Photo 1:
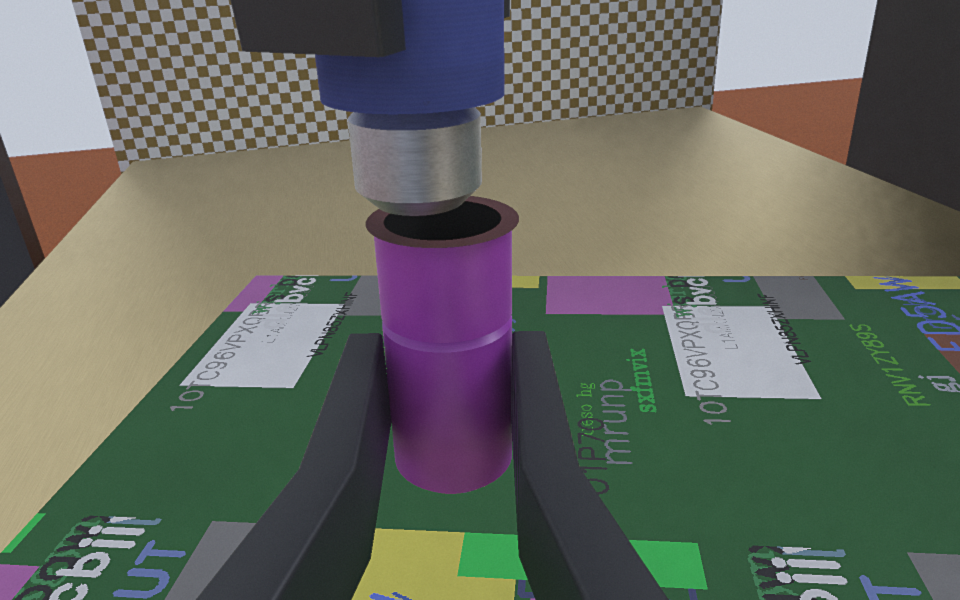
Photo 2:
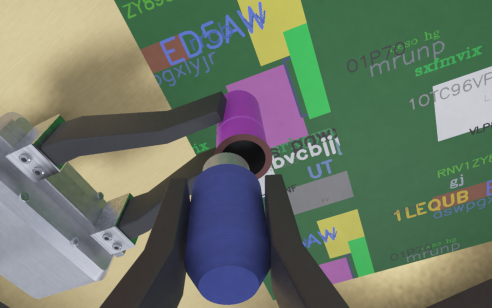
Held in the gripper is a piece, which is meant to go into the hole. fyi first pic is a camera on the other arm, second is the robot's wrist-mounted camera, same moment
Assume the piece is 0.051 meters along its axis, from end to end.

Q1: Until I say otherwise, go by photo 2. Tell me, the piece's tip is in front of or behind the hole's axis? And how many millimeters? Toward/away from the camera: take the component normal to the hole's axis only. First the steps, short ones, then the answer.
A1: Photo 2: tip at [226, 168], hole at [243, 159]
Photo 1: tip at [419, 201], hole at [442, 219]
Let g be the gap along the axis, d the offset away from photo 2's camera, and s the offset to the right in photo 2
s ≈ -6.4 mm
In photo 2 it looks 2.5 mm out along the axis: 0.56 g + 0.83 d + 0.04 s = 2.5
In photo 1 it looks 2.6 mm out along the axis: 0.94 g - 0.16 d + 0.3 s = 2.6
Solving: g = 4.8 mm, d = 0.1 mm
Answer: 0.1 mm behind
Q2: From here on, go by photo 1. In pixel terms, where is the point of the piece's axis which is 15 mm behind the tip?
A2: [412, 87]
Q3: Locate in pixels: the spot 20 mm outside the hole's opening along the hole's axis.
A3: [435, 77]
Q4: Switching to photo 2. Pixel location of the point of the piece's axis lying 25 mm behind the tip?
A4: [227, 215]
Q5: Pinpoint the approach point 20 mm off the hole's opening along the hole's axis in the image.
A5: [246, 193]
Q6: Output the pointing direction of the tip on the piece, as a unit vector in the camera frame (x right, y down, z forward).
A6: [-0.06, -0.54, 0.84]
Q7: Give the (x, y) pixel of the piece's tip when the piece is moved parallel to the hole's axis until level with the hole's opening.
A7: [225, 161]
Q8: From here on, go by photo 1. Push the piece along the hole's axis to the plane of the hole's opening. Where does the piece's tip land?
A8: [421, 234]
